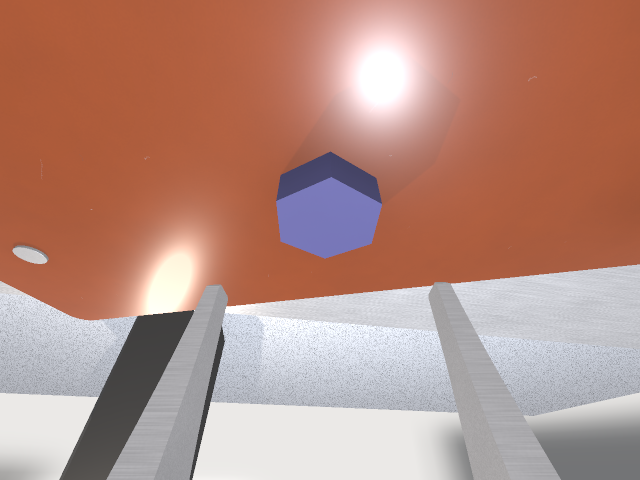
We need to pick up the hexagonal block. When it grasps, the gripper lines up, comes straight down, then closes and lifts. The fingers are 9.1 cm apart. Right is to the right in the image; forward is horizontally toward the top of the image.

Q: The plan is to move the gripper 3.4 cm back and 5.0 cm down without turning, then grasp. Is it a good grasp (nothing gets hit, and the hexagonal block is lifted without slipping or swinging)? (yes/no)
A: no

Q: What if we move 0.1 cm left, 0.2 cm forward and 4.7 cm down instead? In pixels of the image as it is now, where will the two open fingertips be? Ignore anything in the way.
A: (242, 213) and (408, 210)

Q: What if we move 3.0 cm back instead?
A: (239, 320) and (413, 319)

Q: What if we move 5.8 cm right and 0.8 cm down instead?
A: (354, 276) and (556, 274)

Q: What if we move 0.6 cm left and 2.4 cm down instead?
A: (223, 249) and (406, 246)

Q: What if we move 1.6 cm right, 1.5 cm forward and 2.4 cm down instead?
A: (262, 228) and (462, 224)

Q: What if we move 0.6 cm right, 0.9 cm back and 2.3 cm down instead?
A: (250, 261) and (425, 258)

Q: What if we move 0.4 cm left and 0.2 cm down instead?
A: (216, 287) and (421, 284)
